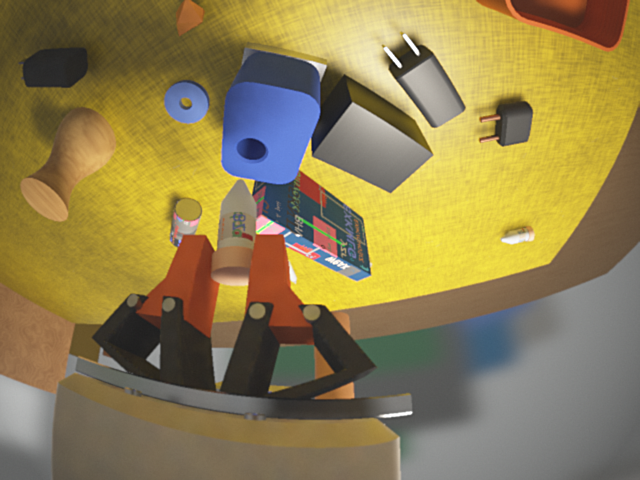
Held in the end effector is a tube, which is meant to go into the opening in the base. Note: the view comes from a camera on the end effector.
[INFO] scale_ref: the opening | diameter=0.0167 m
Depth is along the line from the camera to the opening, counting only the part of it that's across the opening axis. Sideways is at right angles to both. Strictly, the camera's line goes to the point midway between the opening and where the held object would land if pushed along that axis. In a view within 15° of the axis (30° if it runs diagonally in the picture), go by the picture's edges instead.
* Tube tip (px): [240, 182]
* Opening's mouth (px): [250, 151]
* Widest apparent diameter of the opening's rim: 30 px
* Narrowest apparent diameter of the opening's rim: 22 px
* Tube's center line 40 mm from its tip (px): [236, 260]
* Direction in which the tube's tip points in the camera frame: [-0.12, -0.87, 0.49]
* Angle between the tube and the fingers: 9°
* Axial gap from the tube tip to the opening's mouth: 28 mm
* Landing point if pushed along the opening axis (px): [250, 142]
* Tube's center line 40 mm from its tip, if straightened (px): [224, 261]
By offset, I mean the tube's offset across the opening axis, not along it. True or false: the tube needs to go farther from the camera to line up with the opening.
True
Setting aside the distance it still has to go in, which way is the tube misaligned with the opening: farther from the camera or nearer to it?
Nearer
